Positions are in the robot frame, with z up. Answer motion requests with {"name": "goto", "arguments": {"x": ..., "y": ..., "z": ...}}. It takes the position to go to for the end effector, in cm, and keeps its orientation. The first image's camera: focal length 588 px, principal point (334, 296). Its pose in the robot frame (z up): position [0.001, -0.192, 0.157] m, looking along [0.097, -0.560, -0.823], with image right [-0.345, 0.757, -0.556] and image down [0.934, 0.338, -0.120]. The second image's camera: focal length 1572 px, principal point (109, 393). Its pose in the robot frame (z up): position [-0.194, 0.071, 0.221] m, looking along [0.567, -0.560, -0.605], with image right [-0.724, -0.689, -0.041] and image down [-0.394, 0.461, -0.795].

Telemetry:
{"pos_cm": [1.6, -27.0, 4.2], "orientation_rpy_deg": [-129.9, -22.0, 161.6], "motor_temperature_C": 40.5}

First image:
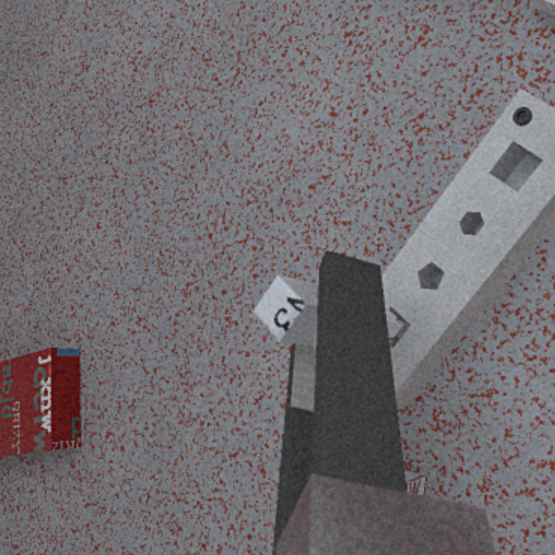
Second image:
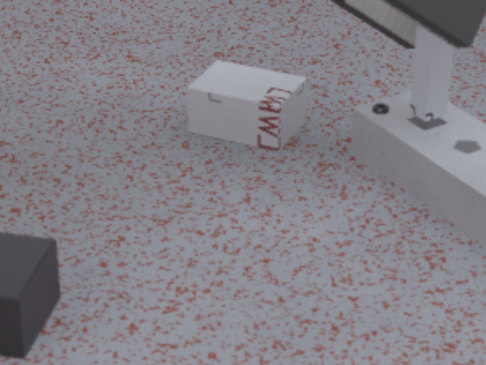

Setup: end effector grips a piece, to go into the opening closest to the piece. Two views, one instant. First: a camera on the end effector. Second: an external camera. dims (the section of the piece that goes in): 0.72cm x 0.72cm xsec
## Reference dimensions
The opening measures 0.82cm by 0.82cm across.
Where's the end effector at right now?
[1.6, -27.0, 4.2]
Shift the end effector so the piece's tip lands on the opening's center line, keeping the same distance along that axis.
{"name": "goto", "arguments": {"x": 1.6, "y": -27.0, "z": 4.2}}
